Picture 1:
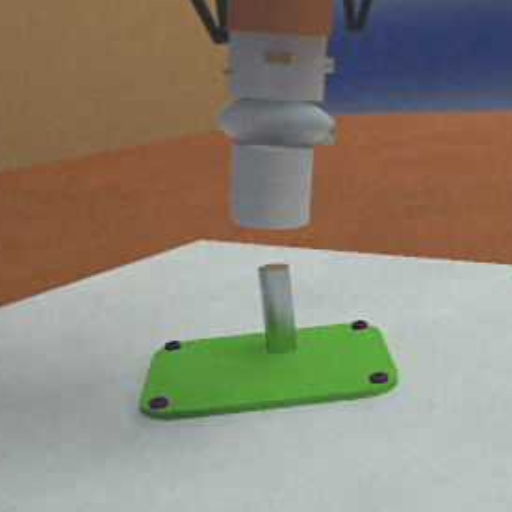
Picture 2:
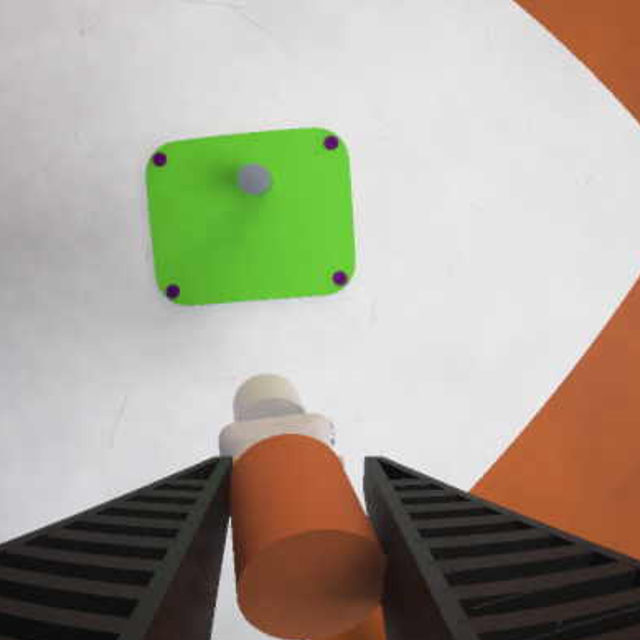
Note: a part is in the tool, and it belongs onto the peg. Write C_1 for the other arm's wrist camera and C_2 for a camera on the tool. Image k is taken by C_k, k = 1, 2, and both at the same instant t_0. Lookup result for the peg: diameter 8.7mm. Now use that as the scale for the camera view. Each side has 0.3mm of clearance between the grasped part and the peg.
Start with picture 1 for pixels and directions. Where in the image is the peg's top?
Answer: (273, 267)
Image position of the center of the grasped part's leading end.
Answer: (269, 220)
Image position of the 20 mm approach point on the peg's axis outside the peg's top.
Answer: (265, 196)
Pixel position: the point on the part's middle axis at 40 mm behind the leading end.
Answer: (278, 24)
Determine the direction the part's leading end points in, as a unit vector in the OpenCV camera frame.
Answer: [-0.06, 0.96, 0.28]
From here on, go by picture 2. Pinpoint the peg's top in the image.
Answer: (253, 178)
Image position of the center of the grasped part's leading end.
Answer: (266, 405)
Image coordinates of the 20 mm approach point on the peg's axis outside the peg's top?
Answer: (246, 174)
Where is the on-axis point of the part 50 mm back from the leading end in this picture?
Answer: (297, 523)
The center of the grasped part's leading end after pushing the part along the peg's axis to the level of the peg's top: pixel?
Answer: (271, 373)
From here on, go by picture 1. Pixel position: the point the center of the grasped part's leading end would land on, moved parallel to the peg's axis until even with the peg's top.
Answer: (280, 328)
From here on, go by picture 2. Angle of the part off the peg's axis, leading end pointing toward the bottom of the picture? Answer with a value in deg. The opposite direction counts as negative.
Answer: 0
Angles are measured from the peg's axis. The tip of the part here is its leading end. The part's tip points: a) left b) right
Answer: a
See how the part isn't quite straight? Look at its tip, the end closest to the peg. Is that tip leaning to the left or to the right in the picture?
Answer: Left
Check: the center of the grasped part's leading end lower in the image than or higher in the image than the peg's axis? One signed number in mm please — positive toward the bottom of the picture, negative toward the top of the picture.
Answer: 55.6
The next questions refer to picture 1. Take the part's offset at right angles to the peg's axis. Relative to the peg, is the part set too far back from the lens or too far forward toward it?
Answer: Too far forward toward the lens, 55.8 mm.
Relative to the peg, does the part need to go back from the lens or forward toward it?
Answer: Back from the lens, 55.8 mm.
